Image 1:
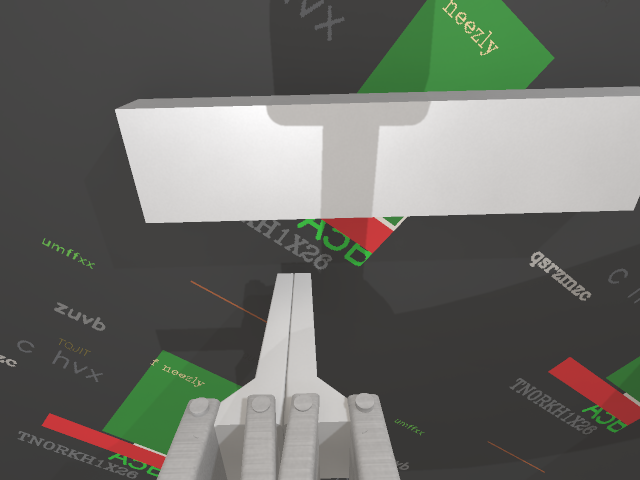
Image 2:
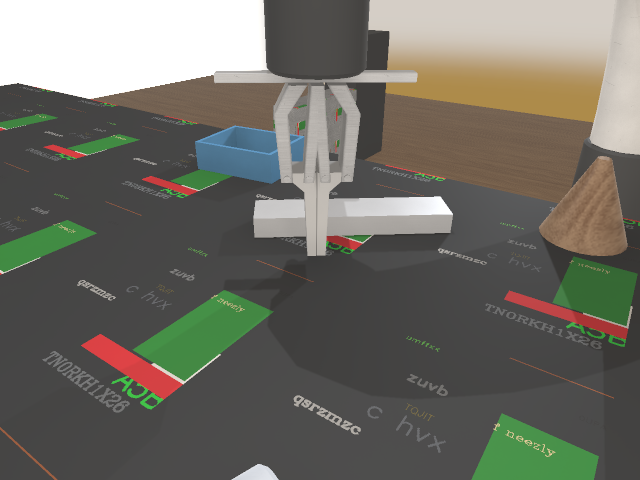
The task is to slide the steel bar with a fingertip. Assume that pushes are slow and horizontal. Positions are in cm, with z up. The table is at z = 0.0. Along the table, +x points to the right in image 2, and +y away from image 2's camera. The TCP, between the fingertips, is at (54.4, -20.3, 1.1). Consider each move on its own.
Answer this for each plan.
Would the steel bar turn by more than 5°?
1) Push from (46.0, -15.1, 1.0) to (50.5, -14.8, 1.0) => No
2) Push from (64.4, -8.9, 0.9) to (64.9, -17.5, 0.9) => Yes
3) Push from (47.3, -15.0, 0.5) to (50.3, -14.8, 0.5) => No
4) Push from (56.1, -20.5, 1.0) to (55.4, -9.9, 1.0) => Yes
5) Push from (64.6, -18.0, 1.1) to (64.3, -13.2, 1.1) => Yes
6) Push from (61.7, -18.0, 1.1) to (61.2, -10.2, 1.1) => Yes
